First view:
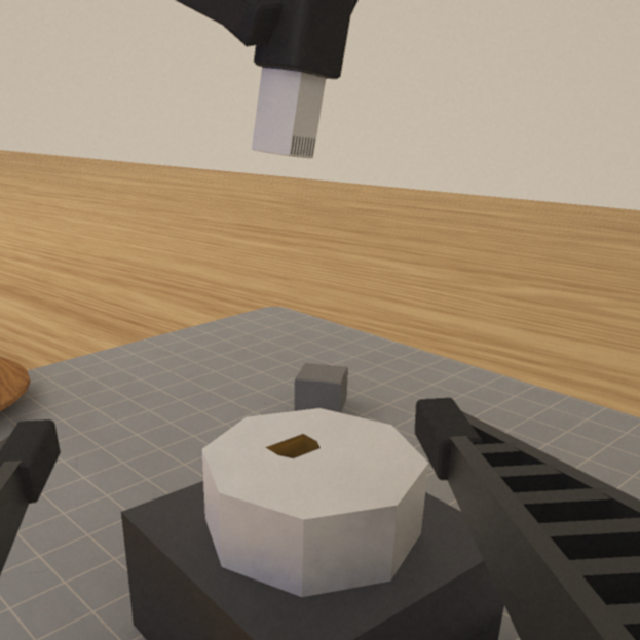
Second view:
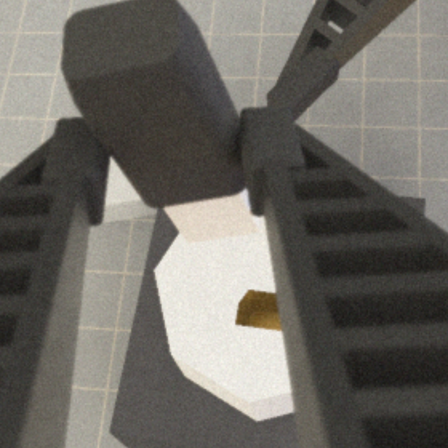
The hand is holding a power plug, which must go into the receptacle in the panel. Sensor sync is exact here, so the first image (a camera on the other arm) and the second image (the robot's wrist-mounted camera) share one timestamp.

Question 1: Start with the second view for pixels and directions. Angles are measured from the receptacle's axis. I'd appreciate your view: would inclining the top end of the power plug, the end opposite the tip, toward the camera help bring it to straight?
Yes
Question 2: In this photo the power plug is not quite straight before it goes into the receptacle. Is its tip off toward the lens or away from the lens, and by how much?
Toward the lens, 6°
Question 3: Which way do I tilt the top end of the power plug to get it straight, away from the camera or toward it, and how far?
Toward the camera, 6 degrees
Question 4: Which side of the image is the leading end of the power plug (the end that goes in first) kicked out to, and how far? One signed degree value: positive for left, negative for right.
-7°
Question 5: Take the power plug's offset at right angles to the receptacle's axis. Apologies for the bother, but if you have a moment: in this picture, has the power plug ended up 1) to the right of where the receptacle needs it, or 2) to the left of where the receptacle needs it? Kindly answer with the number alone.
2
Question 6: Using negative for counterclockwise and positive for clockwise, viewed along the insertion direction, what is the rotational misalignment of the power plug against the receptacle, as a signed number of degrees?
-13°
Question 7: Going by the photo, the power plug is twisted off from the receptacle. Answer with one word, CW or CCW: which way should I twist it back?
CW
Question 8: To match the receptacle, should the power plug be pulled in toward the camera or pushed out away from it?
Pushed out
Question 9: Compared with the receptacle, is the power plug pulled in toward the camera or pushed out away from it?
Pulled in
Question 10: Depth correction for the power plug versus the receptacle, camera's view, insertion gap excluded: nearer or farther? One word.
farther
